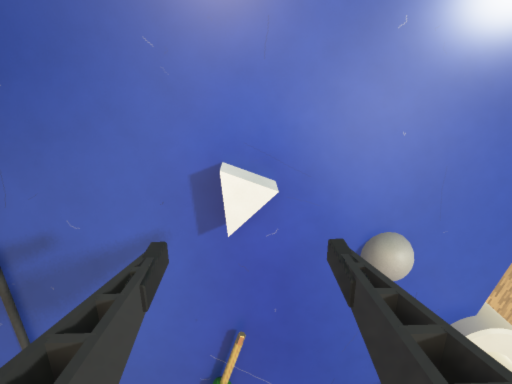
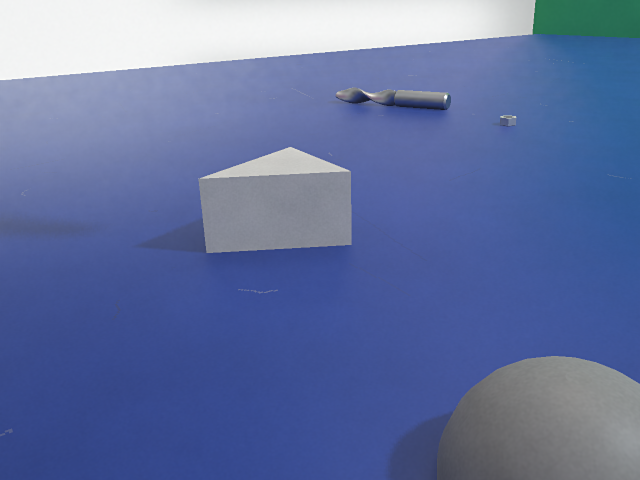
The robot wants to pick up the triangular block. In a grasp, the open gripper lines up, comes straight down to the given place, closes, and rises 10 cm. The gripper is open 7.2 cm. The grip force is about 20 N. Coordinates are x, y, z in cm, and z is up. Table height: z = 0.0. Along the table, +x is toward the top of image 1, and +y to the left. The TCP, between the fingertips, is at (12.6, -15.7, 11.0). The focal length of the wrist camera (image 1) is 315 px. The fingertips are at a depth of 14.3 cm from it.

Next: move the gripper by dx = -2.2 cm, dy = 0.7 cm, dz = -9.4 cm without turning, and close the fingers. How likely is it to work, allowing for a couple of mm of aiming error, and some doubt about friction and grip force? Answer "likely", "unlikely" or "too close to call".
too close to call

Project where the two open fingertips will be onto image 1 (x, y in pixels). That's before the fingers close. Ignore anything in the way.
(191, 216) and (285, 215)

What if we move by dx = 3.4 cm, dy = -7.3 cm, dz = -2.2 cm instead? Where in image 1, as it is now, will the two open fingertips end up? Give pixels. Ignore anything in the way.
(322, 167) and (467, 165)

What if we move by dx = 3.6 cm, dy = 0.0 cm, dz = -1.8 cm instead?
(170, 165) and (323, 163)

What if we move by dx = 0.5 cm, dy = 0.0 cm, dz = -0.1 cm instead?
(167, 241) and (327, 238)

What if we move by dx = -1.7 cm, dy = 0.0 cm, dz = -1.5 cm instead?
(177, 267) and (317, 264)
